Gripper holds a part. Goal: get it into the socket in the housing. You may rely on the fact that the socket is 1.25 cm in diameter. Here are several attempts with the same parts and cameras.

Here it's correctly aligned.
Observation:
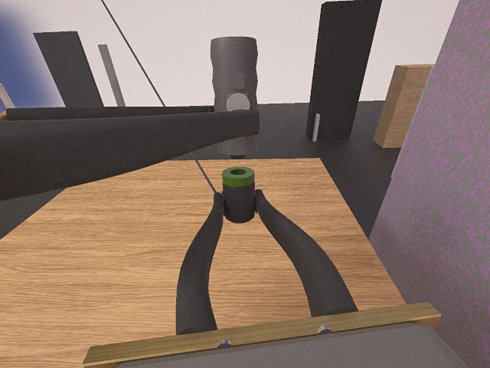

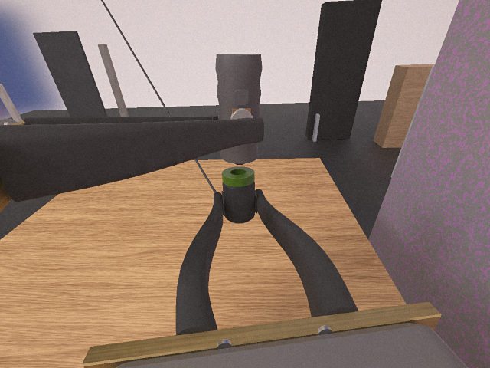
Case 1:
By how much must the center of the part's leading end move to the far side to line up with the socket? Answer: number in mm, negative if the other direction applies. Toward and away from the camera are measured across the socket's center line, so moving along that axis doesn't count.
-8.3
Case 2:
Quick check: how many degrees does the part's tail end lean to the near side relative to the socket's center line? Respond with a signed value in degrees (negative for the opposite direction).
8
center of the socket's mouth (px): (238, 171)
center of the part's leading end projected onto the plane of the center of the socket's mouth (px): (239, 168)

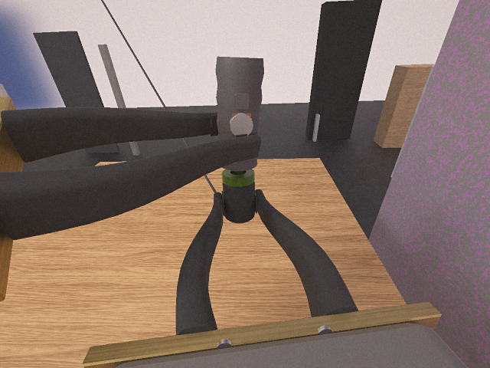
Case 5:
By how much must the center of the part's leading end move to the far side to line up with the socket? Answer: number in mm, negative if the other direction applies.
1.7
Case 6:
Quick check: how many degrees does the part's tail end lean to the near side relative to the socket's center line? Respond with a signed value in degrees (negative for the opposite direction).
5
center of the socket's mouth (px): (238, 171)
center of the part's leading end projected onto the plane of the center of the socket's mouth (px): (237, 172)

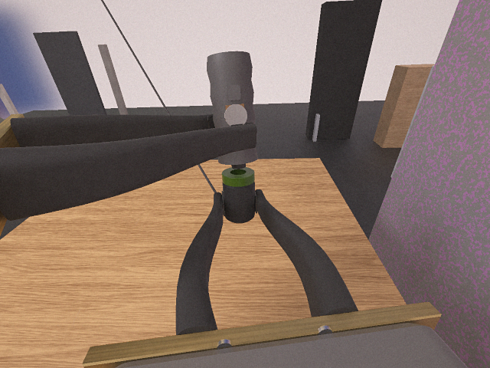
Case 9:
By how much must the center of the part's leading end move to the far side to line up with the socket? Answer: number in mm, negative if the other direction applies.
1.8
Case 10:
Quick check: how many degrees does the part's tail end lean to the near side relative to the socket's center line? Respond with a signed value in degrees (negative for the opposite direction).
-5
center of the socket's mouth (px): (238, 171)
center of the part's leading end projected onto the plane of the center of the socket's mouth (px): (239, 172)

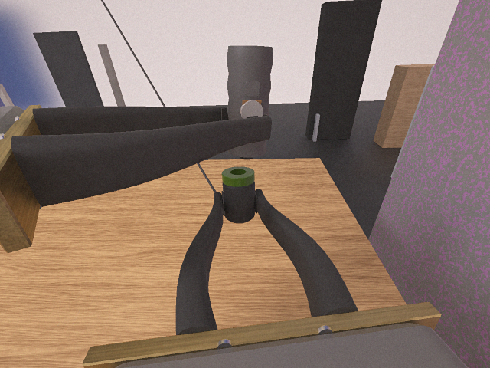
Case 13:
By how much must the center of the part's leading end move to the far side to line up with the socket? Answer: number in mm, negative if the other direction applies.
-7.7
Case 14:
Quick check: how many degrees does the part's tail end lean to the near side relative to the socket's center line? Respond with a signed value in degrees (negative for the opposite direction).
4
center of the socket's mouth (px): (238, 171)
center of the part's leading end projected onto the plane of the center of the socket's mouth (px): (246, 168)

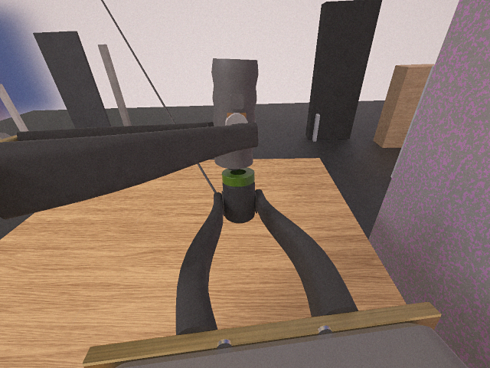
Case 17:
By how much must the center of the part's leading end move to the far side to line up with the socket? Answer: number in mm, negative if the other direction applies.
-3.8
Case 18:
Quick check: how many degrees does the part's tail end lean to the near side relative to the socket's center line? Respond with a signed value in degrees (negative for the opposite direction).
5
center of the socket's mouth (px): (238, 171)
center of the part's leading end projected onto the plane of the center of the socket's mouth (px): (233, 170)

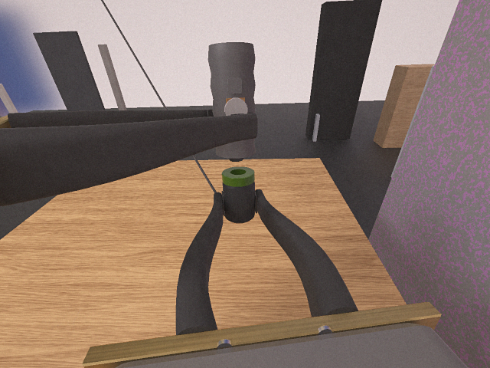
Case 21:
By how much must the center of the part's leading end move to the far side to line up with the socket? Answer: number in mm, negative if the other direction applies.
-1.2
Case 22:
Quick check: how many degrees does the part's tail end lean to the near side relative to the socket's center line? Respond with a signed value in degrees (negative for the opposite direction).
0
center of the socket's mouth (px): (238, 171)
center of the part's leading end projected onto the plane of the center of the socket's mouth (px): (236, 171)

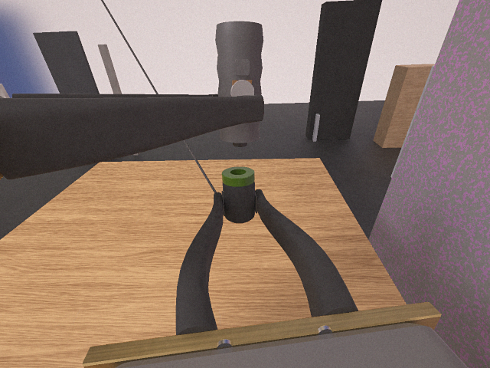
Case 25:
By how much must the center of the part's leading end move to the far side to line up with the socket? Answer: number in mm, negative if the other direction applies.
-4.8
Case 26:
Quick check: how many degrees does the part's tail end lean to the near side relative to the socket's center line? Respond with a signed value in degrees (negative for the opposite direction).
2
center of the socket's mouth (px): (238, 171)
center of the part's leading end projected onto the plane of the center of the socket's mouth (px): (240, 169)
